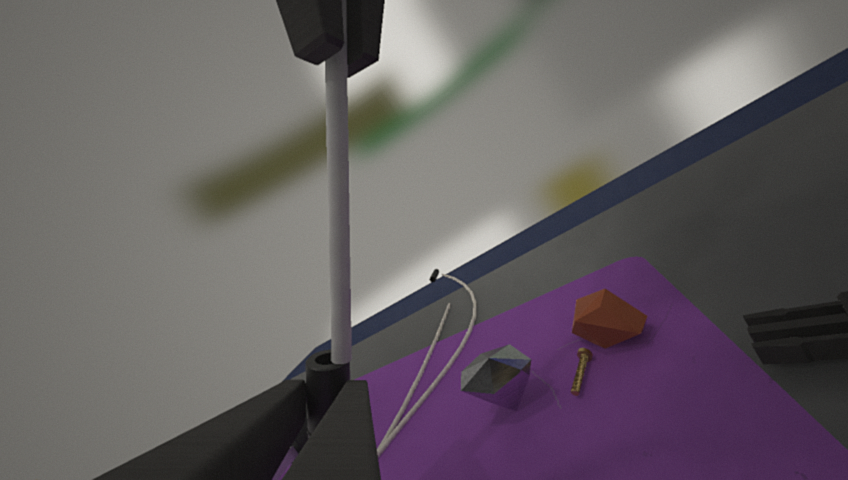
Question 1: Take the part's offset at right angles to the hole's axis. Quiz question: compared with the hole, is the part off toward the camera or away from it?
Toward it
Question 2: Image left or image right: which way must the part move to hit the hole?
Image left
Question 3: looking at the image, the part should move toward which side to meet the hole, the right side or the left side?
the left side
